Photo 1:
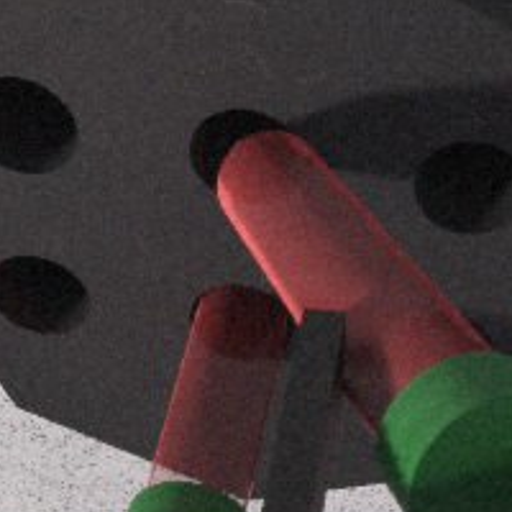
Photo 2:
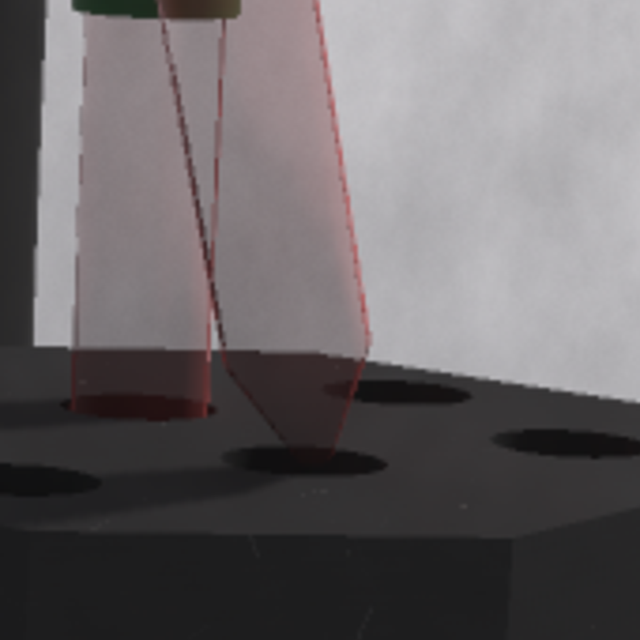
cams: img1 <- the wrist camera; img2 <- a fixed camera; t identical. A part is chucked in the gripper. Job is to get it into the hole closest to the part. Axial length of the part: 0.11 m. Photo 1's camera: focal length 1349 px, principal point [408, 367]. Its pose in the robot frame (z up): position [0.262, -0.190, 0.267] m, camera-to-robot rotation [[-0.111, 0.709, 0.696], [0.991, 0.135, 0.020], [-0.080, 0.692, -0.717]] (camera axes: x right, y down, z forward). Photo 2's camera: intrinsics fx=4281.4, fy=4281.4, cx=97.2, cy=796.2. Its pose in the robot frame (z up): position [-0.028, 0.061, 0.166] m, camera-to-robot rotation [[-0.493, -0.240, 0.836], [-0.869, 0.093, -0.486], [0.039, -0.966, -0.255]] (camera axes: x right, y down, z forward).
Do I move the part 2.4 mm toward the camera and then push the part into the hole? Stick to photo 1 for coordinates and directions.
Not yet. That move goes the wrong way. Tilt the part's rear end 19° left and 22° away from the camera, pivoting on its tip. Shift the part 2.4 mm away from the camera. Then slide it straight in.
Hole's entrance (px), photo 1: [246, 158]
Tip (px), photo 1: [245, 150]
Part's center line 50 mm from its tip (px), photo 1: [333, 264]
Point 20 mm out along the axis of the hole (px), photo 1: [226, 228]
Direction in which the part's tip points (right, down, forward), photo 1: [-0.35, -0.46, 0.82]
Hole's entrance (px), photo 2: [303, 461]
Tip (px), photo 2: [314, 454]
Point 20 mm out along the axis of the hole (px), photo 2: [312, 297]
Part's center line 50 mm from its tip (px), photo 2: [255, 105]
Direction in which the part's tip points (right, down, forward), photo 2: [0.17, 0.74, 0.65]
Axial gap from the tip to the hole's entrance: 1.2 mm
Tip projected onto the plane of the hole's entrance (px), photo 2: [314, 464]
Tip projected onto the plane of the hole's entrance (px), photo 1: [247, 146]

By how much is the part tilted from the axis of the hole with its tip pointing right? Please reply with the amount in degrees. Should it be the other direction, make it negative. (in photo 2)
10

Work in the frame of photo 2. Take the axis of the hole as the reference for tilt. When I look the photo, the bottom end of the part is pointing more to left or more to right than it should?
right
